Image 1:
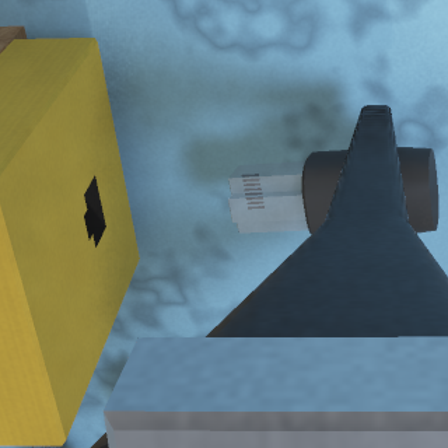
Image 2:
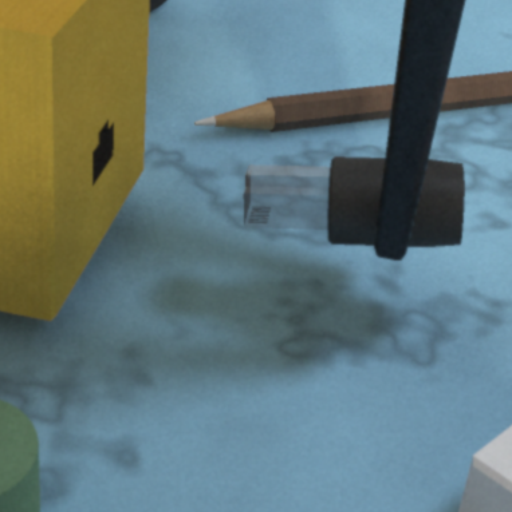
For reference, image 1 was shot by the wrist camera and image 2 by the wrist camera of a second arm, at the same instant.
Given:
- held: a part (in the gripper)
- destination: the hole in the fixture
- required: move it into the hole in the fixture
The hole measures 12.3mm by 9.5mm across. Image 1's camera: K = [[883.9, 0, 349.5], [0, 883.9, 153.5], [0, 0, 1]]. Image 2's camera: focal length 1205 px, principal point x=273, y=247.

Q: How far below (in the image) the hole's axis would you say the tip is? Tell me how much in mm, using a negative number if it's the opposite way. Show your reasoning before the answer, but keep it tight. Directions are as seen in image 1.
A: Tip at x=237, y=199, hole at x=95, y=211
Gap along the axis ≈ 27.2 mm
Pushed straight in, it lands at x=100, y=200
Its miss has a component of 11.0 px toward the top of the picture
Scale that way ≈ 5.13 px/mm
Offset = 11.0 / 5.13 = 2.1 mm
So: -2.1
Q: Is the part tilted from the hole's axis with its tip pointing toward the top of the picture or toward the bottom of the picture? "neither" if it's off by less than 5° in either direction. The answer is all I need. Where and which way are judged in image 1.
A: neither
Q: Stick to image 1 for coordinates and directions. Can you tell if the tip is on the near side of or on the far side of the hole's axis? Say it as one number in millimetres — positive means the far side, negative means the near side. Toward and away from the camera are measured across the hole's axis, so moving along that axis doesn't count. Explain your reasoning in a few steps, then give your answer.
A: Image 1: tip at x=237, y=199, hole at x=95, y=211
Image 2: tip at x=247, y=197, hole at x=103, y=153
Let g be the gap along the axis, d the offset away from image 1's camera, and s the offset downward in image 1
s ≈ -2.1 mm
In image 1 it looks 26.7 mm out along the axis: 0.95 g + 0.33 d = 26.7
In image 2 it looks 3.1 mm across the axis (down is positive): 1.0 d - 0.03 s = 3.1
Solving: g = 27.1 mm, d = 3.0 mm
So: 3.0
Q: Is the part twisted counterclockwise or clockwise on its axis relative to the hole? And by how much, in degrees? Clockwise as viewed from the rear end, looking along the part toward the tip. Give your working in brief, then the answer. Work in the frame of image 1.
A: Across its tip, its midline runs from x=232, y=171 to x=242, y=225
Matched to the hole, that would run from x=231, y=173 to x=244, y=223
So it's rolled about 9° clockwise
So: 9° clockwise
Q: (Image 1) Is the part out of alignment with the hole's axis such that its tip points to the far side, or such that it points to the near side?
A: Far side
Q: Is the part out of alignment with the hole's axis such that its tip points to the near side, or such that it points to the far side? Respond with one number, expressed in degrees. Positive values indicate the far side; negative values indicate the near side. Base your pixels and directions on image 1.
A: 9
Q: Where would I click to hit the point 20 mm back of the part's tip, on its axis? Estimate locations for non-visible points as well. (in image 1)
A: x=337, y=194
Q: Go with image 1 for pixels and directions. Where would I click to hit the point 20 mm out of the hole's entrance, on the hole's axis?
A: x=197, y=210
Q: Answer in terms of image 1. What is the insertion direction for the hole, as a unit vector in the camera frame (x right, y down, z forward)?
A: [-1.00, 0.01, 0.05]
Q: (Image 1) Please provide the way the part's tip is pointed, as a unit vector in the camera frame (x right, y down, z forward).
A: [-0.98, 0.06, 0.20]
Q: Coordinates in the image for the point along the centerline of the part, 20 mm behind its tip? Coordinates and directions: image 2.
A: x=357, y=201
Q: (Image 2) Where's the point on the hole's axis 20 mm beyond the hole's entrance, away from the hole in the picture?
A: x=209, y=173
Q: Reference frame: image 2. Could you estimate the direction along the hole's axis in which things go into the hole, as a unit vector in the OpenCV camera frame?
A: [-0.98, -0.19, 0.12]
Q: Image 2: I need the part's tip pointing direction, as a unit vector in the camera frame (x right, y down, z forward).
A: [-1.00, -0.03, 0.08]
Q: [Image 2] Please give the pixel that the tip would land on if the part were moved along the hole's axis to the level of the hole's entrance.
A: x=103, y=170
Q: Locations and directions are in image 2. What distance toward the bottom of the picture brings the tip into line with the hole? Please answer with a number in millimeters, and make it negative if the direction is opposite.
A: -3.1
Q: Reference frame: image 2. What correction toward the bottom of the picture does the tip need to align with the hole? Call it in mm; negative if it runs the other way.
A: -3.1
